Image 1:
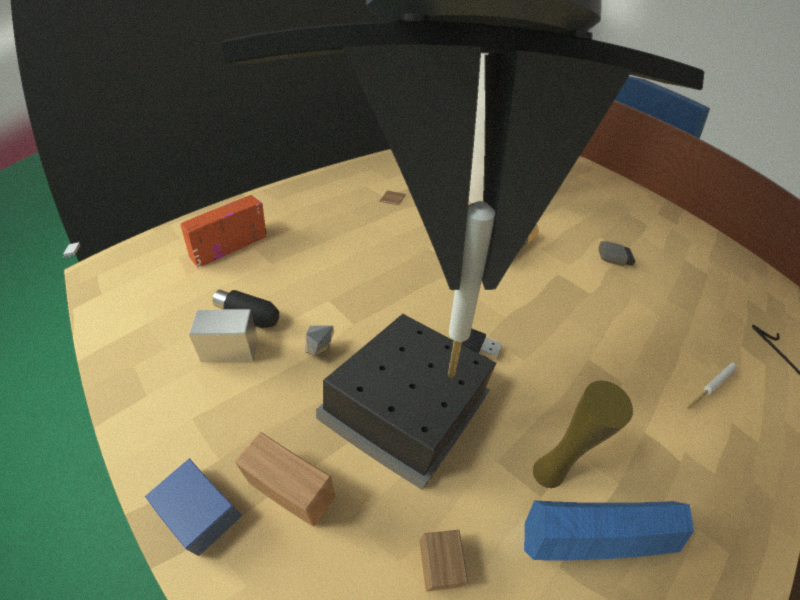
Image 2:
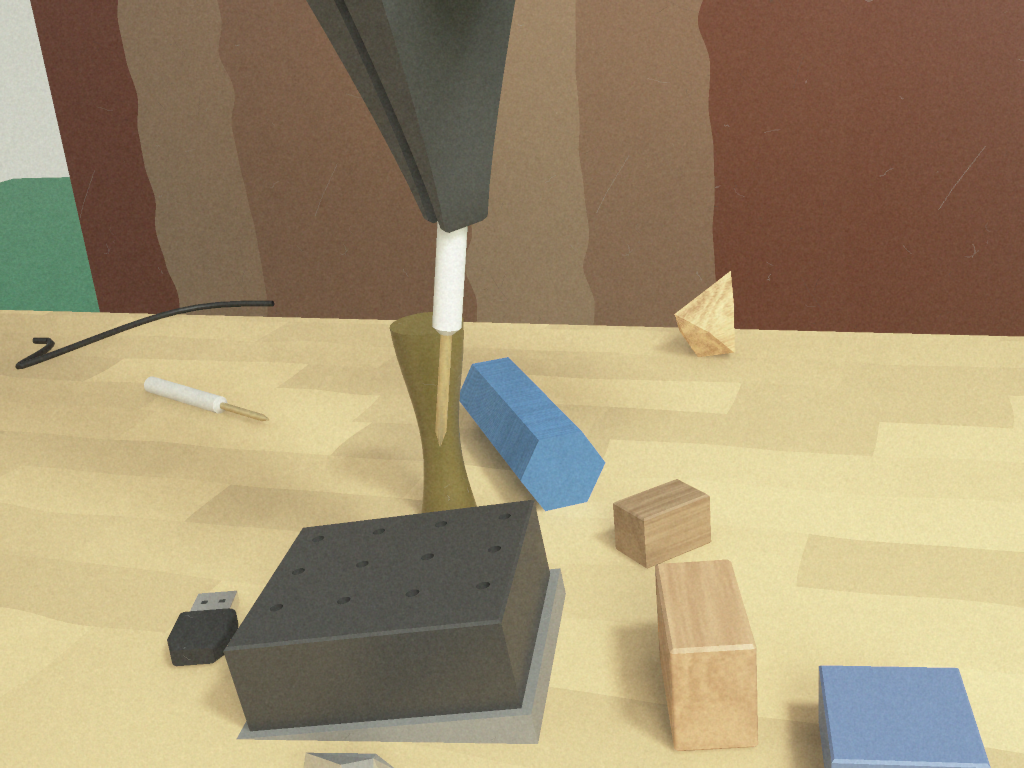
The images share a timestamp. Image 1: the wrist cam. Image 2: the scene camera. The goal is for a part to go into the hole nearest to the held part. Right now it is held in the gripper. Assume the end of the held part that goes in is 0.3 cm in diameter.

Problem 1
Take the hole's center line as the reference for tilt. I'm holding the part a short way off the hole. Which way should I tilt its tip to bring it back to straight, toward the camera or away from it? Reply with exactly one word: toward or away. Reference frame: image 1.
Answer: toward
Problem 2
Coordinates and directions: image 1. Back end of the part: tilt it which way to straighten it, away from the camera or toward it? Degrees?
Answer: Away from the camera, 16°
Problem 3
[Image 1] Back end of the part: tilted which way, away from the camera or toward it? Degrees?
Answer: Toward the camera, 16°
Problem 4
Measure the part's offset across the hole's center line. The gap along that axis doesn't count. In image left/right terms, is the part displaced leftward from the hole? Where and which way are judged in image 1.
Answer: Yes
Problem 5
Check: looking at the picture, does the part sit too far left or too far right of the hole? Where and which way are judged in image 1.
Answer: Too far left
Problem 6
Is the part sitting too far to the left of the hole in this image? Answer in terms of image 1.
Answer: Yes
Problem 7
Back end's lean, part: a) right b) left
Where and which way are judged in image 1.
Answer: b
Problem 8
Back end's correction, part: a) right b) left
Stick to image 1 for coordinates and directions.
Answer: a
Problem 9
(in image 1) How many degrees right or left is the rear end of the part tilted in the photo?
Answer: 4° left.
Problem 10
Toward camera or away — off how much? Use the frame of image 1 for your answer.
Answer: 5 mm toward the camera.
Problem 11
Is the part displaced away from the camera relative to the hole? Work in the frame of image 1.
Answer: No
